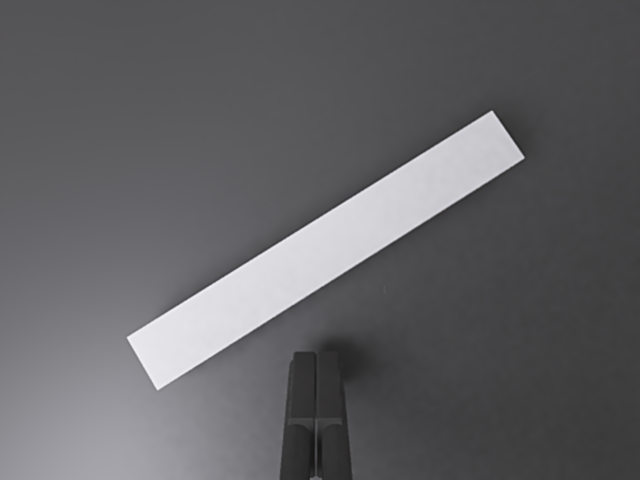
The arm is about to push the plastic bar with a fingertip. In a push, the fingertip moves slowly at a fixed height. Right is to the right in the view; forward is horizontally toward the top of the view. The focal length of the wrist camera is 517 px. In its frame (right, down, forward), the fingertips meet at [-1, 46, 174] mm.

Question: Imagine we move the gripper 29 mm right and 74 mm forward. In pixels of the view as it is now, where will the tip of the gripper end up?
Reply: [398, 162]

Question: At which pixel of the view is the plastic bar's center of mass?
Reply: [329, 249]

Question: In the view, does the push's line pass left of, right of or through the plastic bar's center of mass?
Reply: Right of it

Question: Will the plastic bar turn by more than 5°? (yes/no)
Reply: yes
